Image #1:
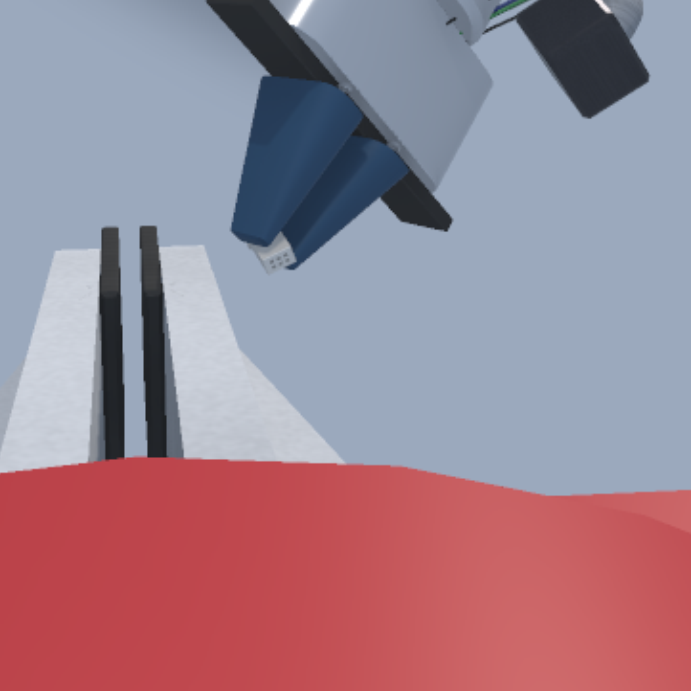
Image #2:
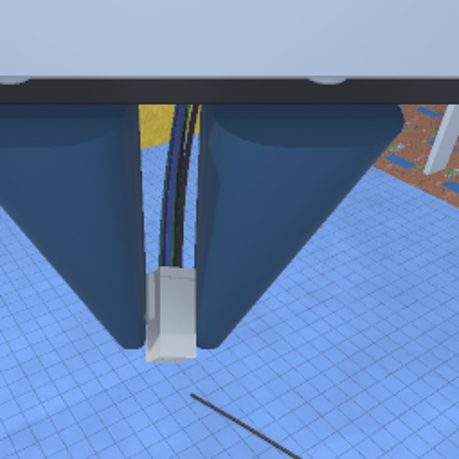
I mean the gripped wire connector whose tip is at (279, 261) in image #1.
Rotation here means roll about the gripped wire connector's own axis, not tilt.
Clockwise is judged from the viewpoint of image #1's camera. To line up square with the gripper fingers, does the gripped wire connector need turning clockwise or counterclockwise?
Counterclockwise

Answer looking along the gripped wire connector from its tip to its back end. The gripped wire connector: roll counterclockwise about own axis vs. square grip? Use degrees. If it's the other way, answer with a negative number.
-18
